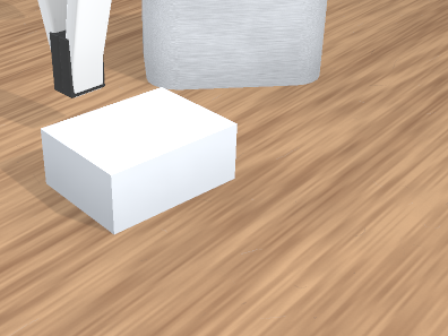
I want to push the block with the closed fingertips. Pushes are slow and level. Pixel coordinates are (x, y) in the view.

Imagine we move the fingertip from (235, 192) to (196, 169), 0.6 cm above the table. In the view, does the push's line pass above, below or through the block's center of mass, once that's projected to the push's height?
Above it

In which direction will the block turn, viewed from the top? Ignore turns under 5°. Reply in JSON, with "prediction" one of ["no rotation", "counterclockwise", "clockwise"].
{"prediction": "counterclockwise"}
